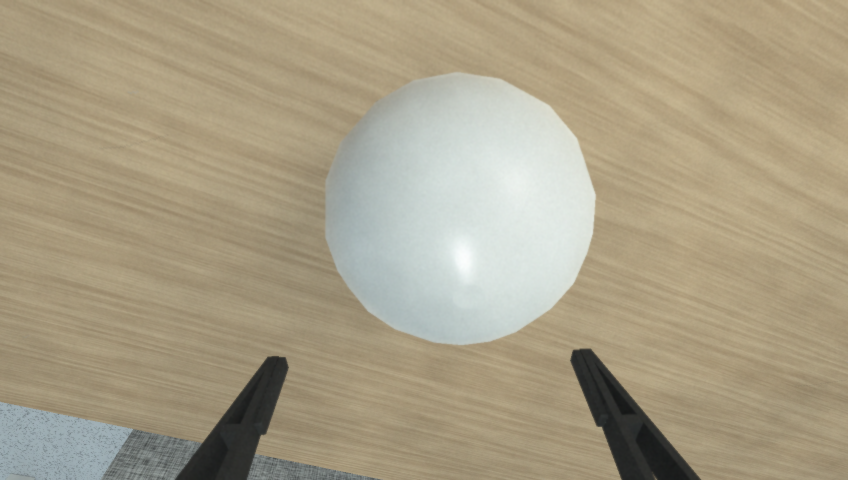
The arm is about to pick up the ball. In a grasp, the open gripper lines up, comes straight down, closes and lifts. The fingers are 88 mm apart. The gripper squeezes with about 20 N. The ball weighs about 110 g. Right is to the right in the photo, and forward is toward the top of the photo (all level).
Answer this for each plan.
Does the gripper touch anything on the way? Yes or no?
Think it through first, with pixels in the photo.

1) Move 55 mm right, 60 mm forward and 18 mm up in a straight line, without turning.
Path of the gripper's tip: (429, 357) to (720, 215)
Height above the table: 49 mm to 67 mm
After 42 mm, a finger hits the ball at (362, 301).
Answer: Yes
